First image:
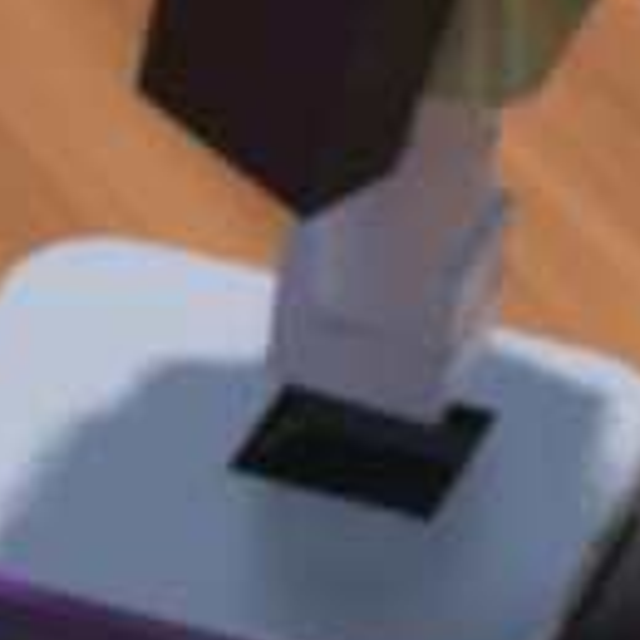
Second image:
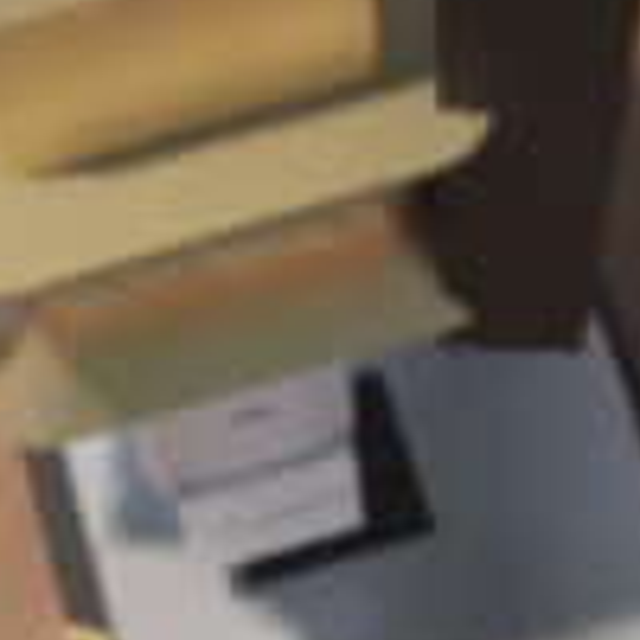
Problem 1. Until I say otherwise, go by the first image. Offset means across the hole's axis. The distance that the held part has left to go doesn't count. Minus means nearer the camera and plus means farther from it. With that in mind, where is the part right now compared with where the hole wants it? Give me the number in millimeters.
+3.7 mm
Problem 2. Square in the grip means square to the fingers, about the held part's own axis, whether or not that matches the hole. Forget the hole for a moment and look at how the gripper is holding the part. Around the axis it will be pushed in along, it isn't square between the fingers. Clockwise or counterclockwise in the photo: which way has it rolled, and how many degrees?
counterclockwise, 22 degrees
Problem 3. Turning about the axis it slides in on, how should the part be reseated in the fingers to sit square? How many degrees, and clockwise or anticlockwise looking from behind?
22 degrees clockwise
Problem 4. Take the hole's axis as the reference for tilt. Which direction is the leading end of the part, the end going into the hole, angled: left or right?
left
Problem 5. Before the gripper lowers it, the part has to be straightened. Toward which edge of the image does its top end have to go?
Left
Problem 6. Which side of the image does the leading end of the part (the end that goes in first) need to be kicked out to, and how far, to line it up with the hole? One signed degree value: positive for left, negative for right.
-3°
